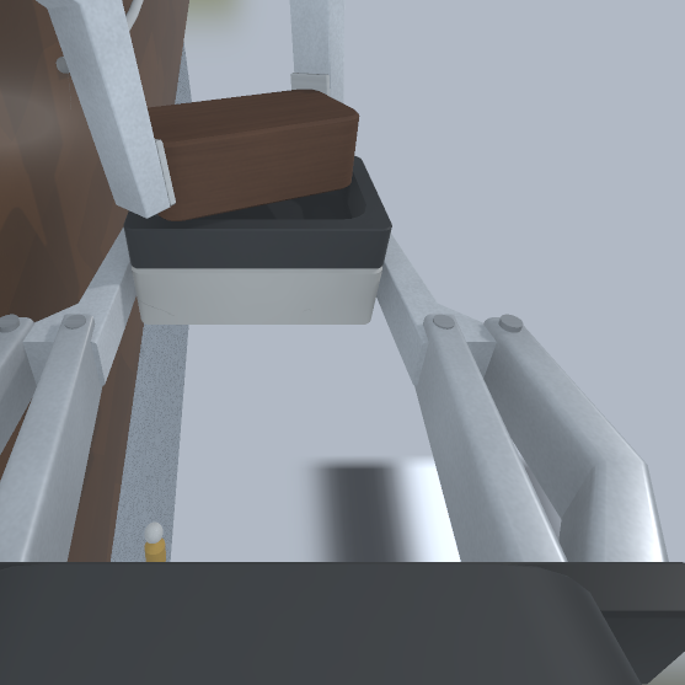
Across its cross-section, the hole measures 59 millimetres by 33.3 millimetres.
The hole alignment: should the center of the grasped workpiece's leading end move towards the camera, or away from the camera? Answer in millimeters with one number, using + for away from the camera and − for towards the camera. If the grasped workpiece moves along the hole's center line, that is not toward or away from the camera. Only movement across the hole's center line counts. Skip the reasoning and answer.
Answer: 0.6
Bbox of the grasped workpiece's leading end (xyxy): [144, 151, 354, 224]

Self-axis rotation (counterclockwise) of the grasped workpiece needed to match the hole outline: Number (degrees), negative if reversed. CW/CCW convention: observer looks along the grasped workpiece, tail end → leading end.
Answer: -21

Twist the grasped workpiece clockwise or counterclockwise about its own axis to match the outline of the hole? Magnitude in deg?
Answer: Clockwise, 21°
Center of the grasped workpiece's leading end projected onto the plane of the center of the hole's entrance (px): [246, 188]
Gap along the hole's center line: 1.8 mm

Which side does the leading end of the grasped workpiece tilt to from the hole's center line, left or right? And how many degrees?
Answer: Right, 1°
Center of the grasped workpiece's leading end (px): [246, 182]
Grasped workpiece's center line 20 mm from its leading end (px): [245, 112]
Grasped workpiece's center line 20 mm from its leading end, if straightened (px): [246, 114]
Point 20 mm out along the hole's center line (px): [257, 120]

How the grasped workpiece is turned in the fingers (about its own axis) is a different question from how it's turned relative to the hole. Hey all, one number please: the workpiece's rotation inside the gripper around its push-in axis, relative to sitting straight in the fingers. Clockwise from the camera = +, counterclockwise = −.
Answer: 25°

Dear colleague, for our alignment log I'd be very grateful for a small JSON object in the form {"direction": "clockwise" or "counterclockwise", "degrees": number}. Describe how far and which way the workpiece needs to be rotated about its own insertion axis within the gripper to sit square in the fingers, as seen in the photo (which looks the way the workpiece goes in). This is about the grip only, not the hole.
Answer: {"direction": "counterclockwise", "degrees": 25}
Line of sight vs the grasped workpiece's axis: 64°
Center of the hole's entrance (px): [256, 187]

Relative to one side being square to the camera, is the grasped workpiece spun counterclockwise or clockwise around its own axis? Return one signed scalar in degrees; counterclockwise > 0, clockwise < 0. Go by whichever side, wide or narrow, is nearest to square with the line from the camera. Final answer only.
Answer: 21

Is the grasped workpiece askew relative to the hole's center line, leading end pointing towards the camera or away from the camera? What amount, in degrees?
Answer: Towards, 3°

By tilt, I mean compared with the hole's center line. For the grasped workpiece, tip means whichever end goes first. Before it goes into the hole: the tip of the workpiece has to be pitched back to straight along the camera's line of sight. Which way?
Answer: Away from the lens
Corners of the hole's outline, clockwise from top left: [162, 161], [348, 161], [372, 219], [143, 219]
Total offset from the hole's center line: 2.8 mm
